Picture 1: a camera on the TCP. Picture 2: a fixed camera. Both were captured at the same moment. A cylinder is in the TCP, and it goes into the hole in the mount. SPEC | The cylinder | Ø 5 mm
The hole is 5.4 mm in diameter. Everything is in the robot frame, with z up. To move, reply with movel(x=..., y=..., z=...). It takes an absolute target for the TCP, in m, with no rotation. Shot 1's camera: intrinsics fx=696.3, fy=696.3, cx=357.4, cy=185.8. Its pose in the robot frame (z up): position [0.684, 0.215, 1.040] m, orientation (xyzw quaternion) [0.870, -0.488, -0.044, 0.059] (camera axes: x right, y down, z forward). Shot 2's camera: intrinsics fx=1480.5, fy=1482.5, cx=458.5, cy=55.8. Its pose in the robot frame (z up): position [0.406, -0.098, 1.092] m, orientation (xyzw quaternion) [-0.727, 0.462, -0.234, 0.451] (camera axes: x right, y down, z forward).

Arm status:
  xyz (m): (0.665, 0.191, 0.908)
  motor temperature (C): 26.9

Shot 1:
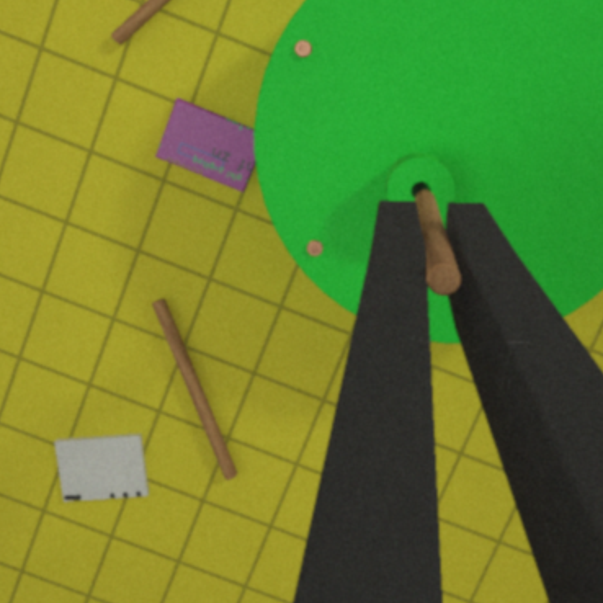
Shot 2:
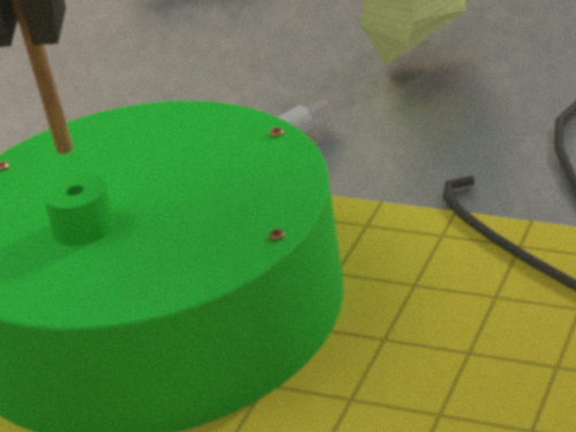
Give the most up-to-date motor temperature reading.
26.9 C

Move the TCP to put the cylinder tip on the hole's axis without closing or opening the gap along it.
movel(x=0.665, y=0.191, z=0.908)

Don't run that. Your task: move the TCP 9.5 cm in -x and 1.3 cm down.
movel(x=0.570, y=0.191, z=0.895)
